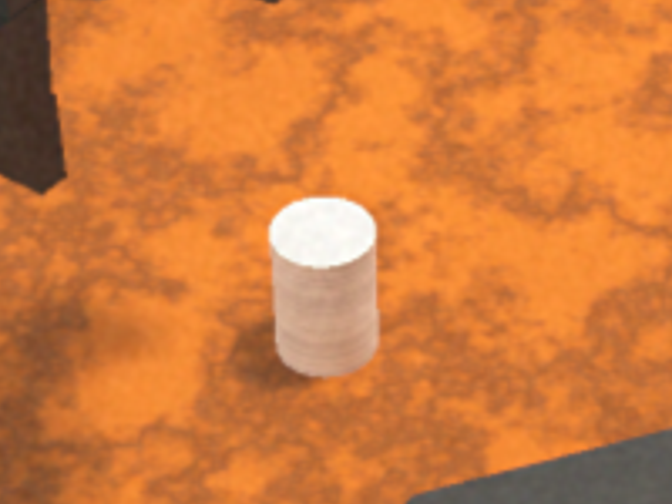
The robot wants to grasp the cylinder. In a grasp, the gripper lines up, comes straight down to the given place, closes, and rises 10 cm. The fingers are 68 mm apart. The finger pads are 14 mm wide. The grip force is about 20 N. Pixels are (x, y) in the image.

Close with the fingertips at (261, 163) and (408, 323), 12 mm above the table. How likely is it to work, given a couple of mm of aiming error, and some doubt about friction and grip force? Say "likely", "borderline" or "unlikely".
unlikely
